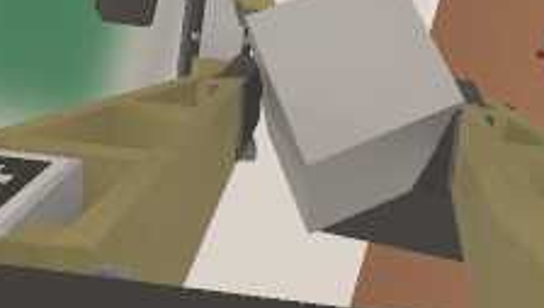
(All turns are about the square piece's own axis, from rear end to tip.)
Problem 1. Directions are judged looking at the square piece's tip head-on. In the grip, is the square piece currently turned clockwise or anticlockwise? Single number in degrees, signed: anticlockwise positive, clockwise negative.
-30
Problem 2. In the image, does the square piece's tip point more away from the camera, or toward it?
Away
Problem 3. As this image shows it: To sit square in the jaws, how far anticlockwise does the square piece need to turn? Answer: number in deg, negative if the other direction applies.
-30
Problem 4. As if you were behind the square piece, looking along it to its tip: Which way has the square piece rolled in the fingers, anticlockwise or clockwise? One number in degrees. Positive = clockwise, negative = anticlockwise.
-30
